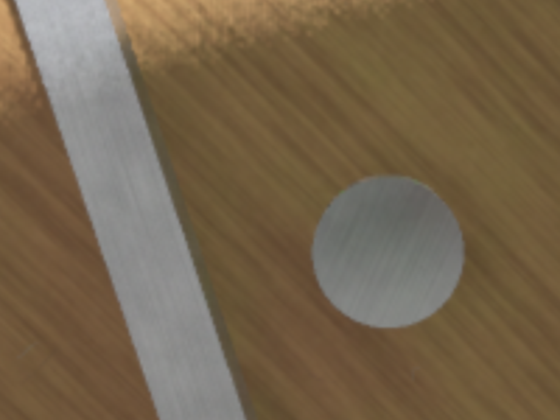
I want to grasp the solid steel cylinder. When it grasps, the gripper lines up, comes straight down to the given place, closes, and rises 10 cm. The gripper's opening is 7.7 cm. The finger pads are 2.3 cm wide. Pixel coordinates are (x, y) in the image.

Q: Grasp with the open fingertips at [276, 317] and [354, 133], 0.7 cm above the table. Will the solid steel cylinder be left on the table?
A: Yes.
